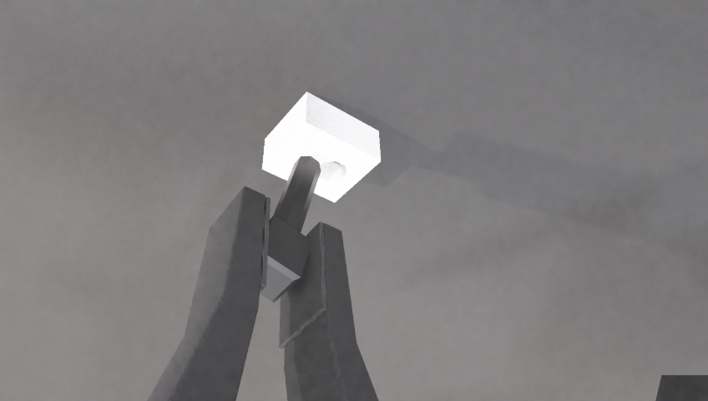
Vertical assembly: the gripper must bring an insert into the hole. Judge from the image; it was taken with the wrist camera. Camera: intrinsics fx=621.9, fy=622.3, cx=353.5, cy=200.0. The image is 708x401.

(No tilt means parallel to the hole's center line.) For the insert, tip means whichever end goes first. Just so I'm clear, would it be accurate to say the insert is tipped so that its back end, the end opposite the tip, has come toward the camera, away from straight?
Yes
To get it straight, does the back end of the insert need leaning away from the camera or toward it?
Away from the camera
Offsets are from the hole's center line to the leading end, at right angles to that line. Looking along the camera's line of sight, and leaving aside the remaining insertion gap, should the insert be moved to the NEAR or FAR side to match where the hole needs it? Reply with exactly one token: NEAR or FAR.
FAR
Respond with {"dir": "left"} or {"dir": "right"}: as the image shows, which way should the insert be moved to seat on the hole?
{"dir": "right"}
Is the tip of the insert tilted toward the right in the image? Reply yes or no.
yes
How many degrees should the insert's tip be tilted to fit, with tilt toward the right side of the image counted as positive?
-10°
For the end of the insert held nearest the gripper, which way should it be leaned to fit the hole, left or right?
right
